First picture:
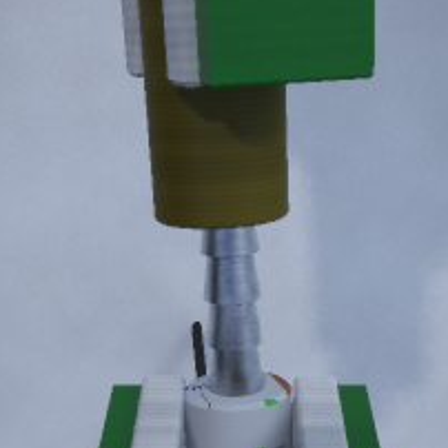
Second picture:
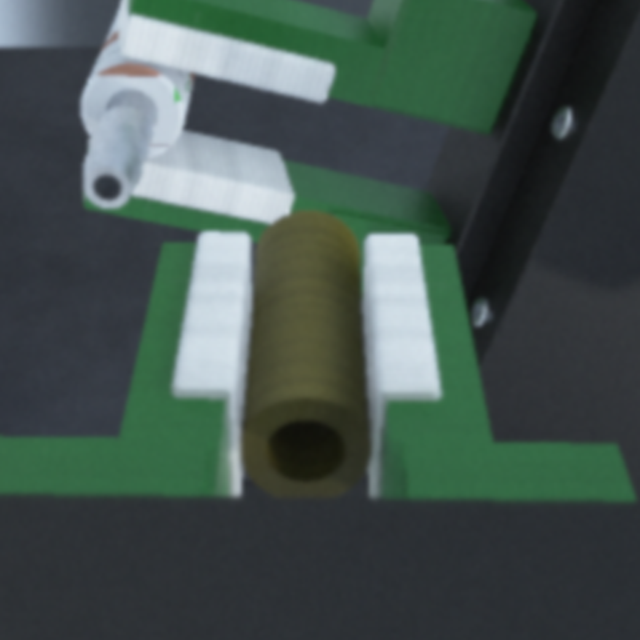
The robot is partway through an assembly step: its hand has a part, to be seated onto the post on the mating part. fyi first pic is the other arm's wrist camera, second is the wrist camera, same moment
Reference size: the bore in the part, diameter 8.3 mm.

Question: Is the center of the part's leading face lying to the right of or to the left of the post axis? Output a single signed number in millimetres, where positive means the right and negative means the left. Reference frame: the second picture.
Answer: +27.4

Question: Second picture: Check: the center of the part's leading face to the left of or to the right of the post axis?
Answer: Right

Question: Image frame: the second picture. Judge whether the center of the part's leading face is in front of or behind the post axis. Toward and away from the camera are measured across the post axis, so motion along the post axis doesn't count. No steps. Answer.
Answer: Behind

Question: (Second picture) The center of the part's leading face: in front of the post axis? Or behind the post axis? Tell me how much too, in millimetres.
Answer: 3.1 mm behind
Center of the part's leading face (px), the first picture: [222, 216]
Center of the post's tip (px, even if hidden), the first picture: [227, 204]
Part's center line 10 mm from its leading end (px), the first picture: [216, 114]
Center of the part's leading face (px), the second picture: [307, 255]
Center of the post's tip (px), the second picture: [107, 187]
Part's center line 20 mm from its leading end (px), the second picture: [306, 337]
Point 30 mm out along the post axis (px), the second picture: [67, 306]
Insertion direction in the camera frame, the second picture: [0.01, -0.54, 0.84]
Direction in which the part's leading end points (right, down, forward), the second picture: [0.01, -0.54, 0.84]
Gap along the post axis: 3.6 mm
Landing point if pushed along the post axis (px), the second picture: [308, 242]
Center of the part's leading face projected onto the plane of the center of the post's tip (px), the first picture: [223, 251]

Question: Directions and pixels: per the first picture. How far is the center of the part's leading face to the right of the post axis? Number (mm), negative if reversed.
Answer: -0.7

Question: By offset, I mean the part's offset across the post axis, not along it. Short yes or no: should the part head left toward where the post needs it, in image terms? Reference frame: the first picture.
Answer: No

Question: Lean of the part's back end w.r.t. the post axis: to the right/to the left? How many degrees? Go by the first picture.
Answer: 0.0 deg
